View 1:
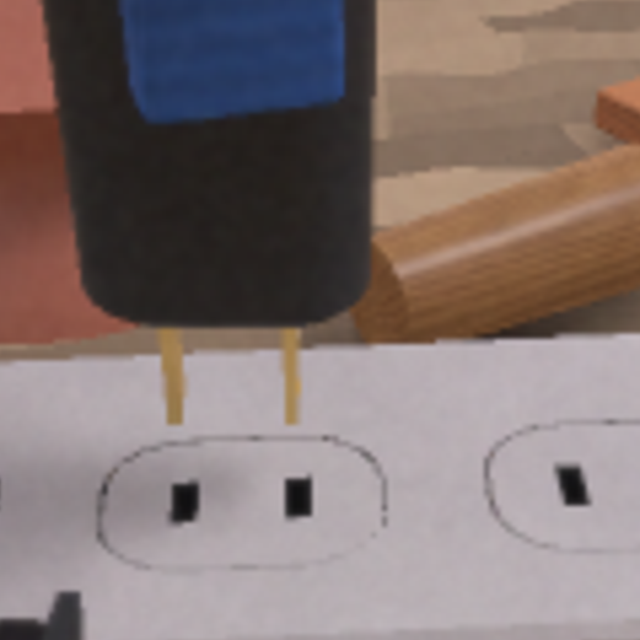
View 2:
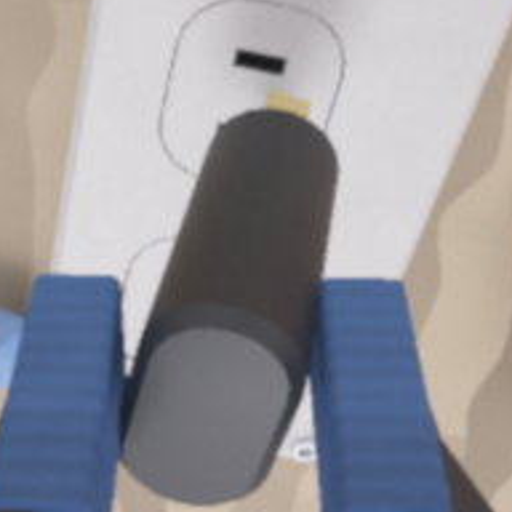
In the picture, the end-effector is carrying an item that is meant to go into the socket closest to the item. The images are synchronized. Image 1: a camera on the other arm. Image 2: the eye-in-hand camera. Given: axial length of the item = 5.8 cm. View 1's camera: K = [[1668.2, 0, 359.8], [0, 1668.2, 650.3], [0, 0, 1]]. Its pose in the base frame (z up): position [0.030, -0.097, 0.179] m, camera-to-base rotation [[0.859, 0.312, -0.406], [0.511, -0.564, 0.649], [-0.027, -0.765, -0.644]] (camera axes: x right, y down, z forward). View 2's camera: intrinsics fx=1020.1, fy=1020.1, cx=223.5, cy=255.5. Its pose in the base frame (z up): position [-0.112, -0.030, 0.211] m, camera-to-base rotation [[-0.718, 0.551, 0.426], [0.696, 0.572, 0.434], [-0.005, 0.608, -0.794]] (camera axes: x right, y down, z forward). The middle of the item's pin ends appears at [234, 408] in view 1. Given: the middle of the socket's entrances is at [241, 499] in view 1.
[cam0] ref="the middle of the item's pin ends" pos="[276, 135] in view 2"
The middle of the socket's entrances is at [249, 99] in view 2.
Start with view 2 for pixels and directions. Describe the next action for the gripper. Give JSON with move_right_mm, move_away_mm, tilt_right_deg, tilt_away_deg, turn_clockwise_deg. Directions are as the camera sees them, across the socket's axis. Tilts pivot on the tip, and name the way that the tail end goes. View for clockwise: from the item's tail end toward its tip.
{"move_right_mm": -3.7, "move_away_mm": -1.0, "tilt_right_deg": 9, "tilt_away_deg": 1, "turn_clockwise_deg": -2}
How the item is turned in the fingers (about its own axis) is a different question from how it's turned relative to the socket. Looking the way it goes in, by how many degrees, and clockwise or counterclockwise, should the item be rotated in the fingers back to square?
It should be rotated 14° counterclockwise back to square.
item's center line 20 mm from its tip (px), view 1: [225, 257]
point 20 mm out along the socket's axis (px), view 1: [227, 341]
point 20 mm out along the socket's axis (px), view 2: [252, 170]
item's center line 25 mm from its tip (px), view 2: [251, 235]
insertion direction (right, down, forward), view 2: [0.00, -0.61, 0.79]
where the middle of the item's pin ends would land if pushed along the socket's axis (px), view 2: [274, 103]
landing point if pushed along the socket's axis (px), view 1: [241, 480]
